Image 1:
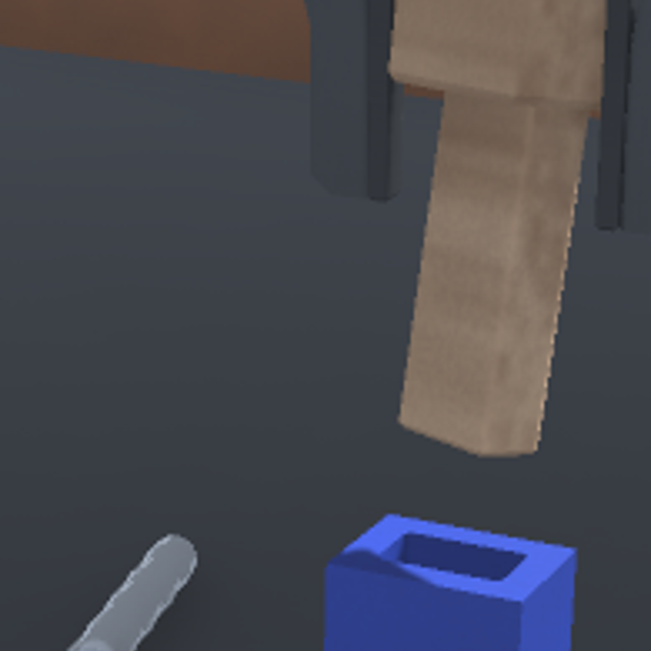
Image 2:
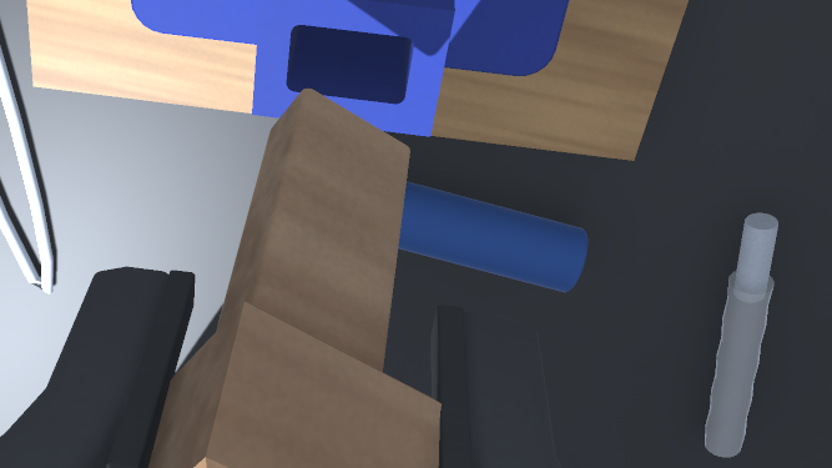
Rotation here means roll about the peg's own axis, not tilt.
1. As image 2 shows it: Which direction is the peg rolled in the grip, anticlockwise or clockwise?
Clockwise
